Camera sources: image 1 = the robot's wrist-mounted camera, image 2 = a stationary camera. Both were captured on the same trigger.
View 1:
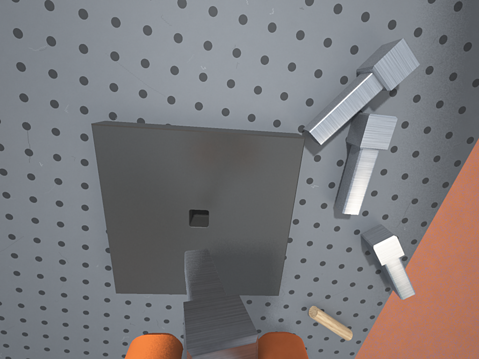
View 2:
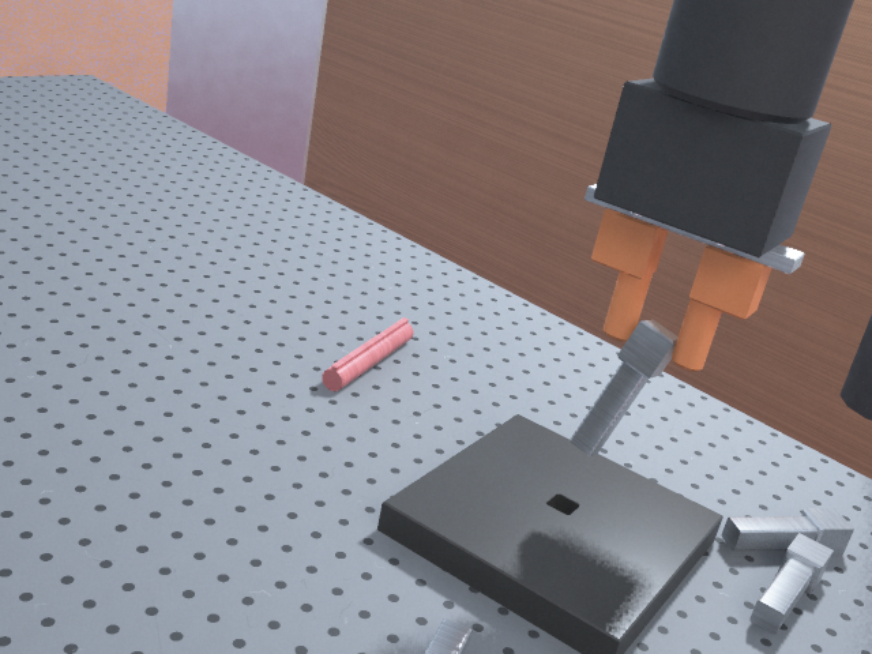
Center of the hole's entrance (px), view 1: (198, 218)
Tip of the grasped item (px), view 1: (197, 261)
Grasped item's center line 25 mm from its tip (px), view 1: (203, 290)
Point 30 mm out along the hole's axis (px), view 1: (191, 249)
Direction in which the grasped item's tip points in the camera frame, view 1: [-0.28, -0.08, 0.96]
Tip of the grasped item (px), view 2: (583, 446)
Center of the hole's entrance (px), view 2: (563, 504)
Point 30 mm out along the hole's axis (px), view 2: (579, 447)
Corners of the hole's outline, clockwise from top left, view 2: (545, 503), (557, 492), (580, 504), (568, 515)
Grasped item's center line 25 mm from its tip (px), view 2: (615, 400)
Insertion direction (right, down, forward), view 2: [-0.18, 0.89, 0.42]
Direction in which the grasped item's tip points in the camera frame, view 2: [-0.49, 0.82, 0.28]
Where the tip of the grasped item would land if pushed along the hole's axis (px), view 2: (565, 510)
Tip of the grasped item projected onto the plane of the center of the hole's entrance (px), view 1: (203, 224)
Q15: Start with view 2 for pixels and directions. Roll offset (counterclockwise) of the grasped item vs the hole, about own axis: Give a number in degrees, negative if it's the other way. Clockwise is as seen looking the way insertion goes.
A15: 1
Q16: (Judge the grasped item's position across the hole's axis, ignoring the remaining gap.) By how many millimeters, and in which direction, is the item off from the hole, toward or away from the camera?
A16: 4.6 mm toward the camera
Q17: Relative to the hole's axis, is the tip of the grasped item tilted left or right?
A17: Left
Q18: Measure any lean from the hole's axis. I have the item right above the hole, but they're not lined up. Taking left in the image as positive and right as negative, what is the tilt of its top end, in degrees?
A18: -17°
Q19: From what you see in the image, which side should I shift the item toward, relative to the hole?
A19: The left
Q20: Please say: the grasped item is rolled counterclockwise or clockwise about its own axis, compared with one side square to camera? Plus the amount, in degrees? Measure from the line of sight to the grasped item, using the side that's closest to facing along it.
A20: 11° clockwise
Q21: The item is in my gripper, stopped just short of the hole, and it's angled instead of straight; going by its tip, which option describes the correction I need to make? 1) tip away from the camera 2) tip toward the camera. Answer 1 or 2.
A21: 1
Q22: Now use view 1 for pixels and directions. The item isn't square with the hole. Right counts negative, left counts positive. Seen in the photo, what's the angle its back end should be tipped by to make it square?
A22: 10°
